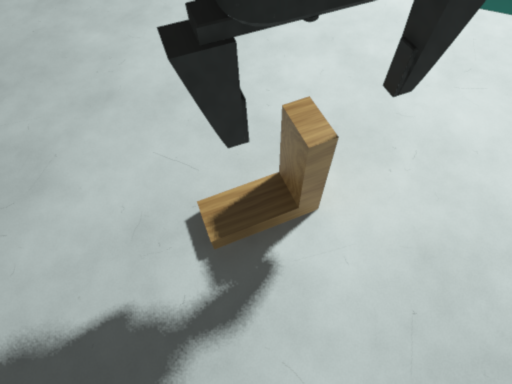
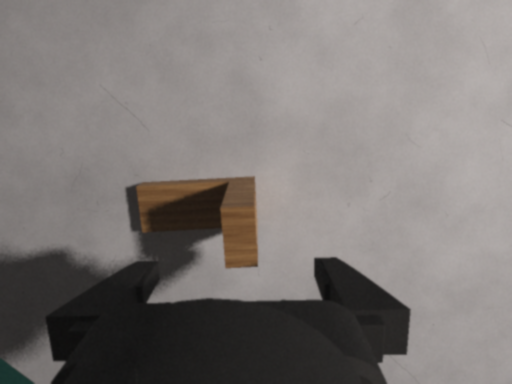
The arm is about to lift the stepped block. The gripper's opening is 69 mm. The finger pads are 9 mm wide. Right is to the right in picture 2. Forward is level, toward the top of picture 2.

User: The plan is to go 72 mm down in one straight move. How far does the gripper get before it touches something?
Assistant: About 64 mm
